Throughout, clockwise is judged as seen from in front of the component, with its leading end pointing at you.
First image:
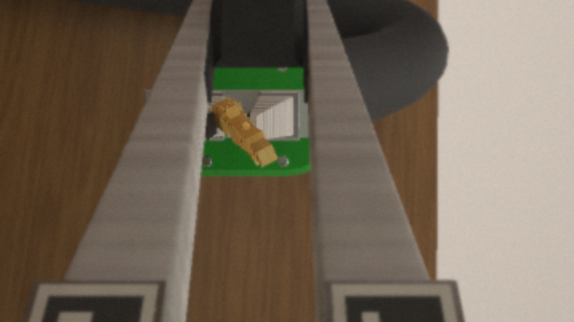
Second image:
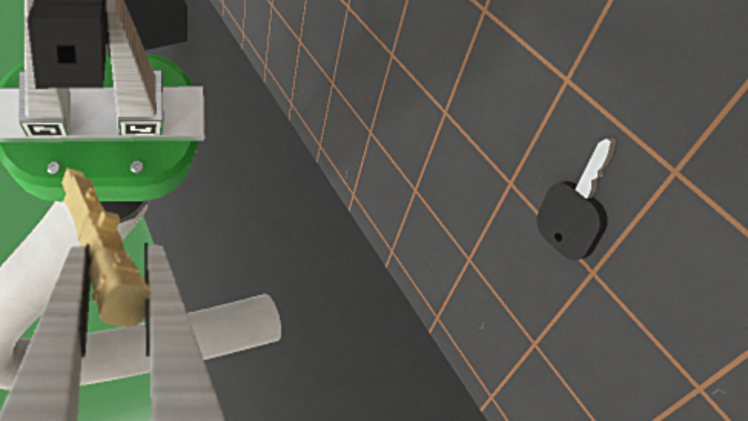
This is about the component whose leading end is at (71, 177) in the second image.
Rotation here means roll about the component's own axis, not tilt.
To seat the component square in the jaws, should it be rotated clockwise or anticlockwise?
clockwise
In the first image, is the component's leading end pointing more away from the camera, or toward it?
toward
